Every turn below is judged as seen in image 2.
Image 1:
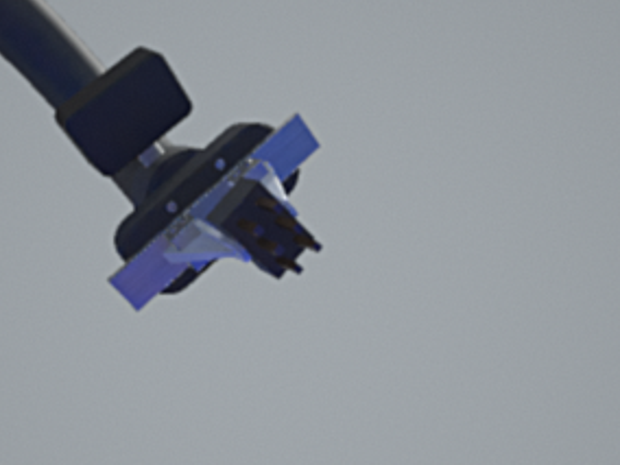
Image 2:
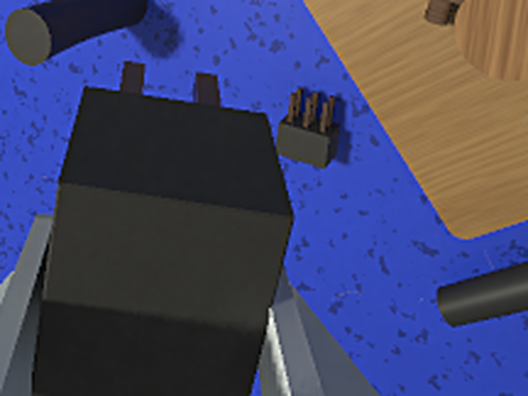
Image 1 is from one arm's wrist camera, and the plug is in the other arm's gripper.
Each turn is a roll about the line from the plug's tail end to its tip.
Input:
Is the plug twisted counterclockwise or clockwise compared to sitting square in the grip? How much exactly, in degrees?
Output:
clockwise, 7°
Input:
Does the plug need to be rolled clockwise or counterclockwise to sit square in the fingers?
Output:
counterclockwise
